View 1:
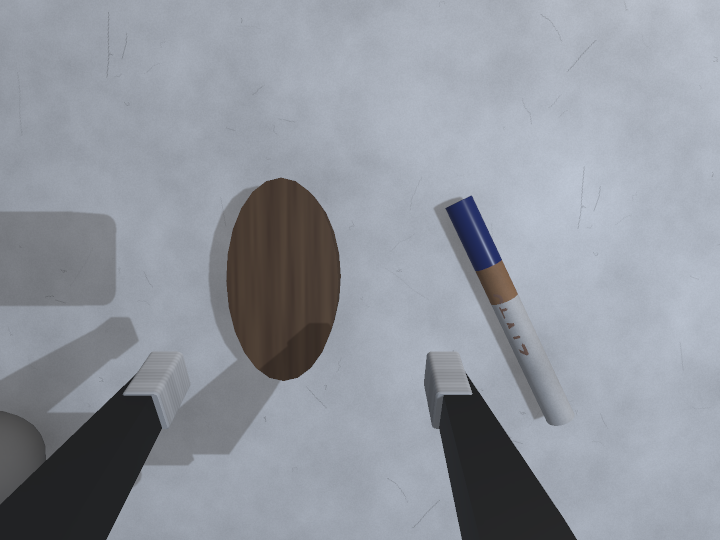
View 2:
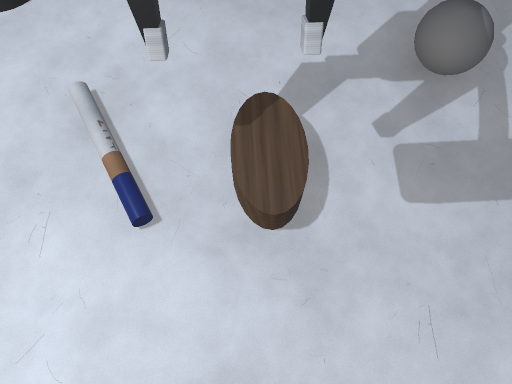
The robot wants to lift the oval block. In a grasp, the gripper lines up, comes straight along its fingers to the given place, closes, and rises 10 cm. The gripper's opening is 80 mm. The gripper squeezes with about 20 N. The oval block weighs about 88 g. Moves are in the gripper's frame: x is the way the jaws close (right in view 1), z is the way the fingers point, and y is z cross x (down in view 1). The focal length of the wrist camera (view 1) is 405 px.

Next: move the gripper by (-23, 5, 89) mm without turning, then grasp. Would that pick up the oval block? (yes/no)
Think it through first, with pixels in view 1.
Open fingertips: (207, 260) and (357, 260)
Their height above the table: 23 mm
Way in: clear.
The fingers overlap it by 11 mm from their tips.
Width at the pads: 57 mm
Once gripped, the pads press on it head-on.
Weight: about 88 g
Center of mass: (287, 278)
The pads can hold that.
Answer: yes
